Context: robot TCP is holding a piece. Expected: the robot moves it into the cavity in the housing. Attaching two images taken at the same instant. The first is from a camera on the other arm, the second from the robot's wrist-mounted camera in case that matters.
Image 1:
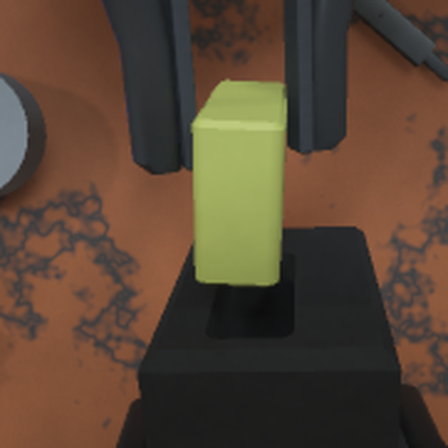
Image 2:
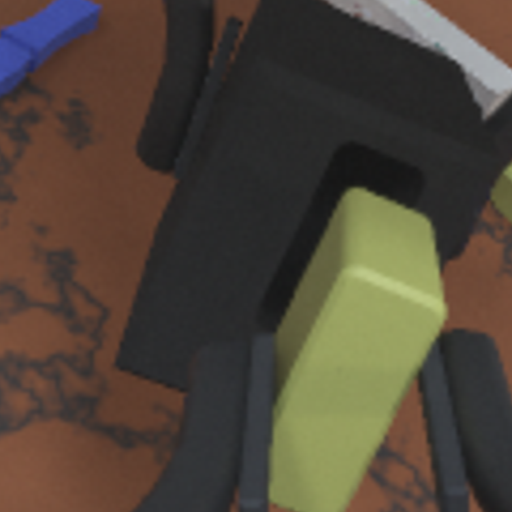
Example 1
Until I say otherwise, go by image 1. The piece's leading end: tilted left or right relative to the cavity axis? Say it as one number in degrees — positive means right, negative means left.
-4

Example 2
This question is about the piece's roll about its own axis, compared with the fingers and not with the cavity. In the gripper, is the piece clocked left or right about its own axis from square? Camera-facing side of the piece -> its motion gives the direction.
Left

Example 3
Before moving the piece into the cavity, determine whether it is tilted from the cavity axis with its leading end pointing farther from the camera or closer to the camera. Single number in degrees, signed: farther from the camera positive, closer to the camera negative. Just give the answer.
3

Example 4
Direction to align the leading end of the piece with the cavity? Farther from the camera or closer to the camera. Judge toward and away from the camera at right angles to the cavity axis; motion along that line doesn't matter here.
Closer

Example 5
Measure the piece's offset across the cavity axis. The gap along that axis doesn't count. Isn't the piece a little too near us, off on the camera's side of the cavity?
No

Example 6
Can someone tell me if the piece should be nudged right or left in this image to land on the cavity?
It should be nudged right.

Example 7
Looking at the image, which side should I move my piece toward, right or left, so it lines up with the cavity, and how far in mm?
Right, 1.5 mm
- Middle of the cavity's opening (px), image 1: (255, 289)
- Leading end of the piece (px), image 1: (244, 244)
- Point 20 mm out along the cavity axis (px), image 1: (249, 176)
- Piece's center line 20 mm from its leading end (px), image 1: (246, 129)
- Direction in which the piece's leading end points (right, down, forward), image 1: [-0.04, 0.93, 0.38]
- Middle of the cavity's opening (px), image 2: (339, 250)
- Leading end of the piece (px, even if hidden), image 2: (344, 298)
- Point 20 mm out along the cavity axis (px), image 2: (343, 330)
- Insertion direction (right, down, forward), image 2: [-0.06, -0.29, 0.96]
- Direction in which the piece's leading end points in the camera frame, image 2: [-0.02, -0.22, 0.98]
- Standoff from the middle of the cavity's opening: 7.2 mm
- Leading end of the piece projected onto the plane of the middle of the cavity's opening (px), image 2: (342, 271)
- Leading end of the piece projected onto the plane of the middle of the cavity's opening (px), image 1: (246, 282)

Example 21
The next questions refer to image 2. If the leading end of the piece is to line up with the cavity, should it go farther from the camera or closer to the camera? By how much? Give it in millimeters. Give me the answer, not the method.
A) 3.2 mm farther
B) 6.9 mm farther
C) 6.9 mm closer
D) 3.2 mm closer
D

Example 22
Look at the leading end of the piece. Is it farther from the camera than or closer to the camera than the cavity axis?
Farther
